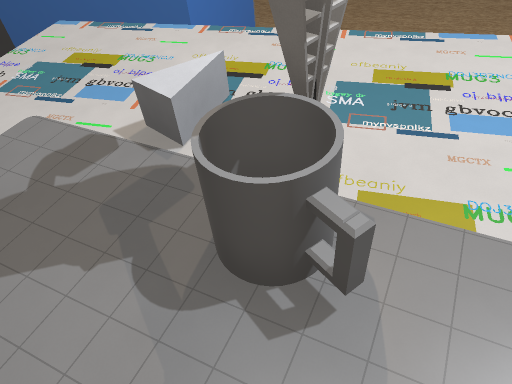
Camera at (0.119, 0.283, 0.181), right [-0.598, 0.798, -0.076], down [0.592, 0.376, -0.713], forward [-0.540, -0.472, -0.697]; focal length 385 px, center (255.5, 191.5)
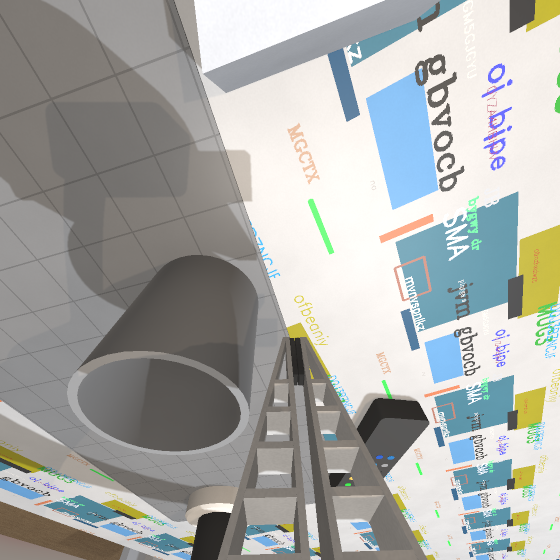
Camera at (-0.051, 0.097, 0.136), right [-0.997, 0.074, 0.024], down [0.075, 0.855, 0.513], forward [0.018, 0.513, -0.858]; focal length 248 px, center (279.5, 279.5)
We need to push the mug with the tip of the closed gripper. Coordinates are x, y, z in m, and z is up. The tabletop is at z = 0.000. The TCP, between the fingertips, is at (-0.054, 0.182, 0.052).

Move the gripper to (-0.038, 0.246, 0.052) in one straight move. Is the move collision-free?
Yes.

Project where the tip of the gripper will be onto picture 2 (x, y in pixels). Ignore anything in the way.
(273, 422)
